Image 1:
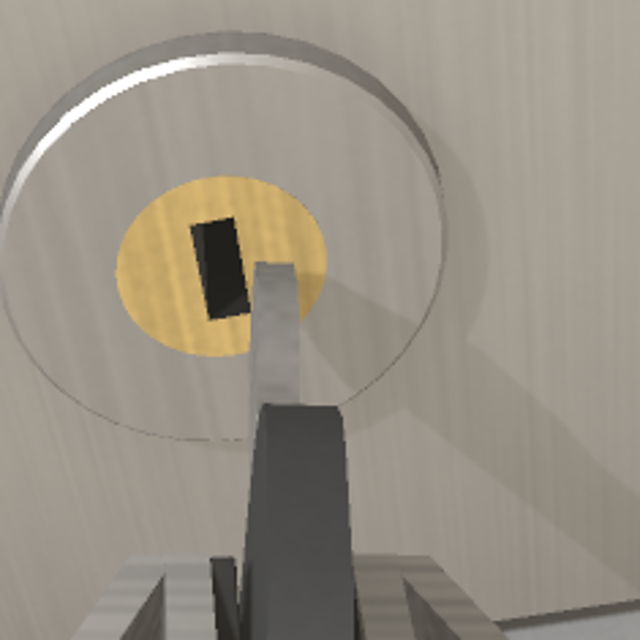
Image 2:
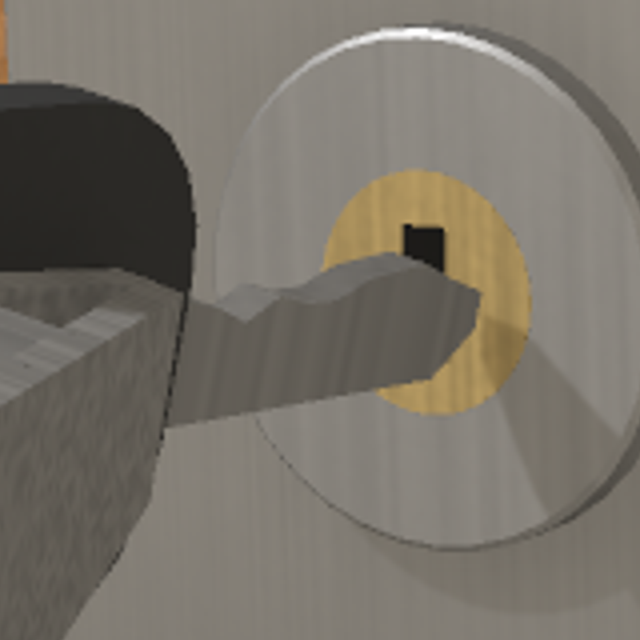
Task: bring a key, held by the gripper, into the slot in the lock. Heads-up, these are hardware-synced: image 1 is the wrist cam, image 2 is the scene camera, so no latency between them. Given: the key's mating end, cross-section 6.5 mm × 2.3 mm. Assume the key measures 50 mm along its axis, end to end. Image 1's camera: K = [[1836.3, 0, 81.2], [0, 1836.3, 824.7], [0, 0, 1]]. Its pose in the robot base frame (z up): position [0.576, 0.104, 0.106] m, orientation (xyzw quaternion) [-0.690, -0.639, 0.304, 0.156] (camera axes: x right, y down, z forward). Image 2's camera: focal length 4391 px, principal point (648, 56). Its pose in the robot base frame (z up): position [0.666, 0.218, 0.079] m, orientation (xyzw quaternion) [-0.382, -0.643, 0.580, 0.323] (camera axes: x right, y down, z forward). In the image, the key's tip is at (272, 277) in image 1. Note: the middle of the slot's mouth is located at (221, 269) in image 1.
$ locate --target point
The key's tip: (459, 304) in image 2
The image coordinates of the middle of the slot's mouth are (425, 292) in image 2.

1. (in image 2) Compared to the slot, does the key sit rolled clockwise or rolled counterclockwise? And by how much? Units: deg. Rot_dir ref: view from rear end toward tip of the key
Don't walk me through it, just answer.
13° clockwise
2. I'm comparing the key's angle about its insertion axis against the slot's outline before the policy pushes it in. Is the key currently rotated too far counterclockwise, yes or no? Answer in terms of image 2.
No.
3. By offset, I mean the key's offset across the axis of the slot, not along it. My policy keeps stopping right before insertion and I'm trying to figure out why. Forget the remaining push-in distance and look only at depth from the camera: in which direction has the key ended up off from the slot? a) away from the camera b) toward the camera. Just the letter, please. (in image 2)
b
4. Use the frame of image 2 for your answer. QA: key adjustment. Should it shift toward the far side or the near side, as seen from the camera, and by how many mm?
Far side, 3 mm
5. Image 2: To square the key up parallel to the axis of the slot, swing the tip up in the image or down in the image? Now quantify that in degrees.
5° up
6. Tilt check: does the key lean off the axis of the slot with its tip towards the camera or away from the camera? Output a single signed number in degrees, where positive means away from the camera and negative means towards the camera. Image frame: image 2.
-1
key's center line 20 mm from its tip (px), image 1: (276, 490)
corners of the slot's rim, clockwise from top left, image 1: (189, 224), (234, 216), (251, 313), (209, 321)
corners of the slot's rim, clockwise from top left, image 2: (401, 224), (445, 226), (449, 361), (406, 358)
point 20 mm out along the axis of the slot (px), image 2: (192, 363)
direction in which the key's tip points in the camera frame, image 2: [0.54, -0.05, 0.84]
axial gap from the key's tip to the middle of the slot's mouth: 1 mm
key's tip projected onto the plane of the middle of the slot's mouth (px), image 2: (475, 299)
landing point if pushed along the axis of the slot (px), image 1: (271, 262)
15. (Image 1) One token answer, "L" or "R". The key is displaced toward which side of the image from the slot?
R
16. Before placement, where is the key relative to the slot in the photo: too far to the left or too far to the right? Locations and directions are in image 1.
It's too far to the right.
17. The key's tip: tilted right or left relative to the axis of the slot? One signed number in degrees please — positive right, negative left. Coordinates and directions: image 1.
+3
